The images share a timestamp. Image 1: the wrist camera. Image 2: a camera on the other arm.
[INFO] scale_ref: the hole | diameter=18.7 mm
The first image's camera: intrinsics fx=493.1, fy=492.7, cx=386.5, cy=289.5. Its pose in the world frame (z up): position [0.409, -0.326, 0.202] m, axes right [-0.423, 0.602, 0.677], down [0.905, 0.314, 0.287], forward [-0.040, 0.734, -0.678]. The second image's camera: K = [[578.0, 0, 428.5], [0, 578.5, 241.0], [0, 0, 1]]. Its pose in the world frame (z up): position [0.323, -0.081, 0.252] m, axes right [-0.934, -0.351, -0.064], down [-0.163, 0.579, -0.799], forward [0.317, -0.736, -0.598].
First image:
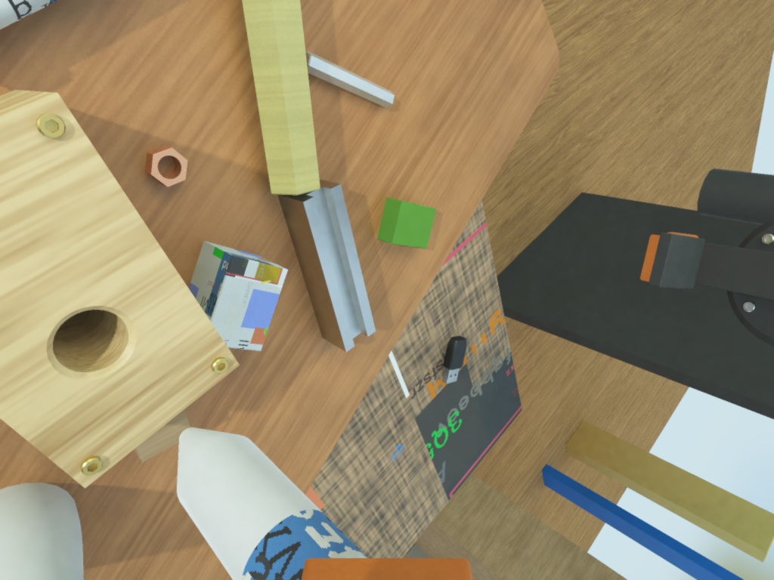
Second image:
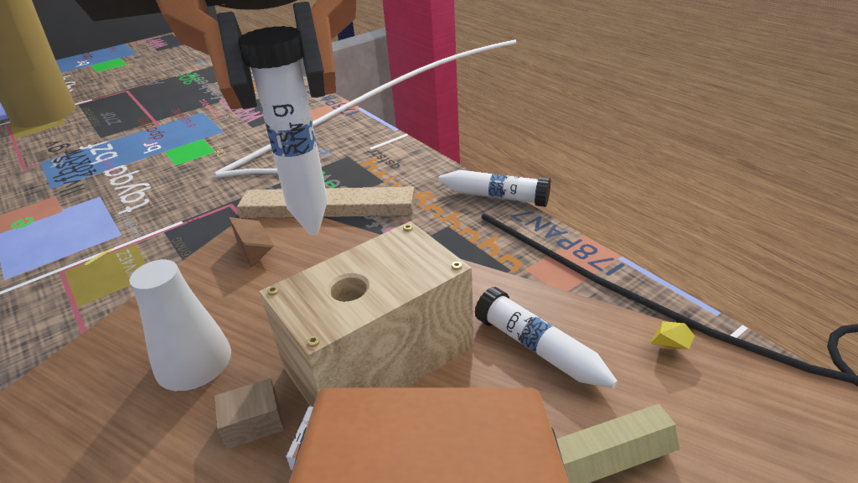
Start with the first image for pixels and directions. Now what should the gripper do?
Shift the grasped sample tube 8 mm left and 10 mm up in the image. Then slide it straight in.

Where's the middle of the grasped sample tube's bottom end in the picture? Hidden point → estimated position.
(188, 436)

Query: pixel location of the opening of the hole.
(94, 343)

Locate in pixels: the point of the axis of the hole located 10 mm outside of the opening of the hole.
(104, 357)

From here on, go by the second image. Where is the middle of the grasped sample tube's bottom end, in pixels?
(313, 232)

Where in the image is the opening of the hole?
(348, 286)

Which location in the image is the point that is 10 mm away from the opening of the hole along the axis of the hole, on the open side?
(345, 271)

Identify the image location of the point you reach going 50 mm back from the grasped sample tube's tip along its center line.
(291, 131)

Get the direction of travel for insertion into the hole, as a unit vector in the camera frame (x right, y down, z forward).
[0.06, 0.80, 0.60]

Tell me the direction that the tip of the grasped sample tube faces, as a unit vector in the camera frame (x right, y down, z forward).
[0.06, 0.80, 0.60]

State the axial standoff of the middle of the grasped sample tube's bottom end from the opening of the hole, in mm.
42 mm

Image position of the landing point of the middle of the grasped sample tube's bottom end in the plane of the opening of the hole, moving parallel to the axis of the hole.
(329, 301)

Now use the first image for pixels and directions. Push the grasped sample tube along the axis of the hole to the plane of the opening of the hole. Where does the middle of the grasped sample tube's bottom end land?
(130, 366)

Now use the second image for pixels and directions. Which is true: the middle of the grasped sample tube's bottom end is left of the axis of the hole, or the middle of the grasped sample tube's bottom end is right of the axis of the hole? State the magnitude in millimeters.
Left, 11 mm

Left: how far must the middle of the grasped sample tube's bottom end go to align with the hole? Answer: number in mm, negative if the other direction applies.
-11

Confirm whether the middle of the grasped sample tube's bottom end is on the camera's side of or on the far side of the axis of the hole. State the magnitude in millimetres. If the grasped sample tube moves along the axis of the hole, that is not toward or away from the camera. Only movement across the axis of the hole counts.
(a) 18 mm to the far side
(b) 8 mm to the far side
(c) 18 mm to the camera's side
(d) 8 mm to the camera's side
d

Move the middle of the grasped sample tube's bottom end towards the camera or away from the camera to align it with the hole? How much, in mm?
Away, 8 mm
